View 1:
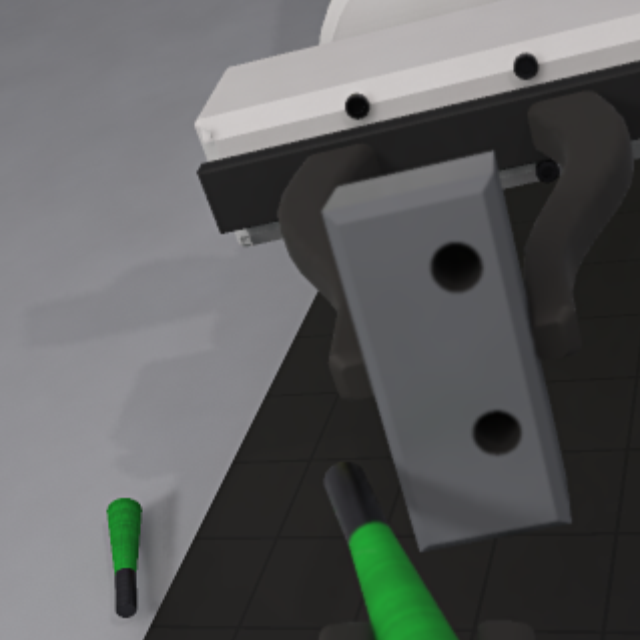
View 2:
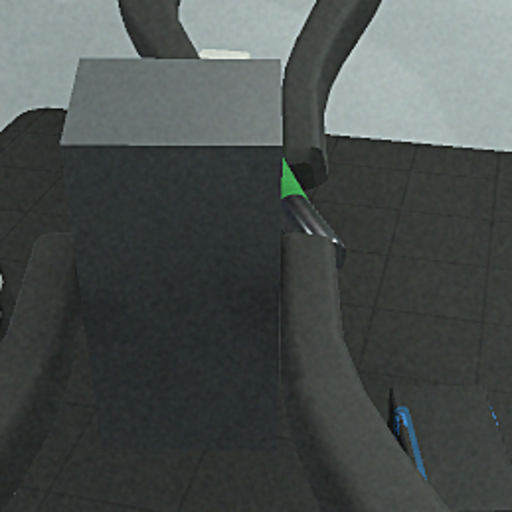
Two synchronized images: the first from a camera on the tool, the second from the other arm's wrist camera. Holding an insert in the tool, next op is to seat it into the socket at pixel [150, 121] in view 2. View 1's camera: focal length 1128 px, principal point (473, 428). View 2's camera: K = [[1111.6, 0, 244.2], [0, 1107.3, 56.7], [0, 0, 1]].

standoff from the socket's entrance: 1.6 mm
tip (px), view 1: (343, 476)
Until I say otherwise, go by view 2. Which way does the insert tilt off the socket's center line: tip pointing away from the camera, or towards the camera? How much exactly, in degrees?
17° towards
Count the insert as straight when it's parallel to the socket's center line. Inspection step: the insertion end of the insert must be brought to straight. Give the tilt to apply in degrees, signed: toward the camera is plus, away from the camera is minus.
-17°
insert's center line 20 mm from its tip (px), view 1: (386, 574)
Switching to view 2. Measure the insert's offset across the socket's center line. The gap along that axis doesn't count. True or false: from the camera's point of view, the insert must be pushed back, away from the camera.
False
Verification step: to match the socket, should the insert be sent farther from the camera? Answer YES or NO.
NO
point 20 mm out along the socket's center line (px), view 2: (163, 22)
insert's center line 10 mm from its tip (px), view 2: (301, 223)
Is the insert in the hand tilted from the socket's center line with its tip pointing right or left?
right
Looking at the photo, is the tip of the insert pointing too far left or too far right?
It's pointing too far right.
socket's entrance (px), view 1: (456, 267)
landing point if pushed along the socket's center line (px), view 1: (344, 471)
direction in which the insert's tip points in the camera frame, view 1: [-0.34, -0.55, 0.76]
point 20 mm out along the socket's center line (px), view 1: (450, 318)
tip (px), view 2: (327, 259)
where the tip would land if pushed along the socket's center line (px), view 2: (328, 268)
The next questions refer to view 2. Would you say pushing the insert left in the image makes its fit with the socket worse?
No
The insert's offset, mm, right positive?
21.8 mm
